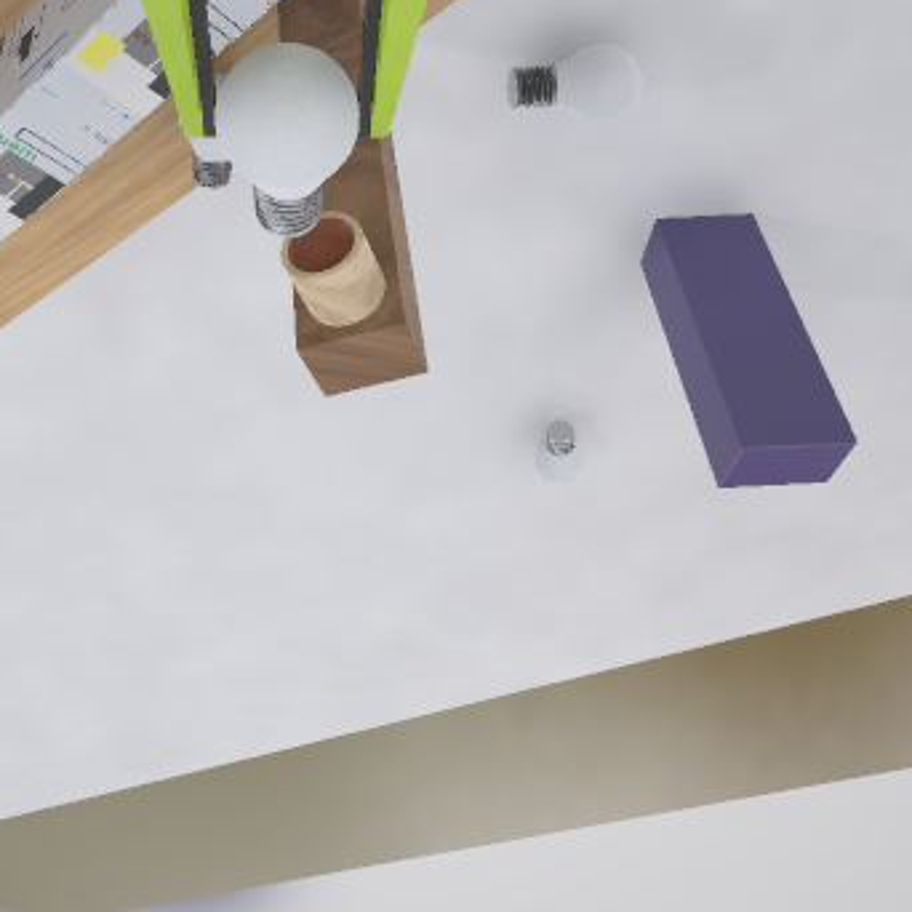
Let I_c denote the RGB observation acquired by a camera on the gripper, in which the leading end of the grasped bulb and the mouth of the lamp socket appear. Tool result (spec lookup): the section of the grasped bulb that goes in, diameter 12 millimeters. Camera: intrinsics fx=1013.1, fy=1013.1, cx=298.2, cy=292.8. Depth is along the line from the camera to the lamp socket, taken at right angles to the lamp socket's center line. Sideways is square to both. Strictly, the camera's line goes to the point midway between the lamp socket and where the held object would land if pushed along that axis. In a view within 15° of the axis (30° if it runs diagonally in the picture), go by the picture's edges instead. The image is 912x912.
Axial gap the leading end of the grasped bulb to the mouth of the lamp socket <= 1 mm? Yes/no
No

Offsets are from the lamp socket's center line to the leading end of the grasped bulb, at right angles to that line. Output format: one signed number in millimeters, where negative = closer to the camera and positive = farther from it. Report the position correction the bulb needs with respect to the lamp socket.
-1.2

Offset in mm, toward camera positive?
-1.2 mm
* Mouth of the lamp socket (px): (320, 244)

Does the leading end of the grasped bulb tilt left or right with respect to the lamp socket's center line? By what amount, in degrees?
Left, 15°

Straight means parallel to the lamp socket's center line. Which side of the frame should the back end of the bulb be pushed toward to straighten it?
Left
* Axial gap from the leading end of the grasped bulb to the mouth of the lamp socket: 10.0 mm

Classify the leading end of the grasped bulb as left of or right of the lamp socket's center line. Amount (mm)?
Left, 2.4 mm
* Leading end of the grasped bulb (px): (288, 211)

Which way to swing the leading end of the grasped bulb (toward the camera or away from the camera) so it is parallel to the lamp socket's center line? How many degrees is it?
Toward, 16°

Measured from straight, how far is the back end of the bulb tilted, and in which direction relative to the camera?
16°, toward the camera
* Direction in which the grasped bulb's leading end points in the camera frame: [0.00, 0.50, 0.87]
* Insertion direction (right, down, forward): [0.34, 0.59, 0.73]
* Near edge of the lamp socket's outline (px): (333, 267)
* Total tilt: 22°
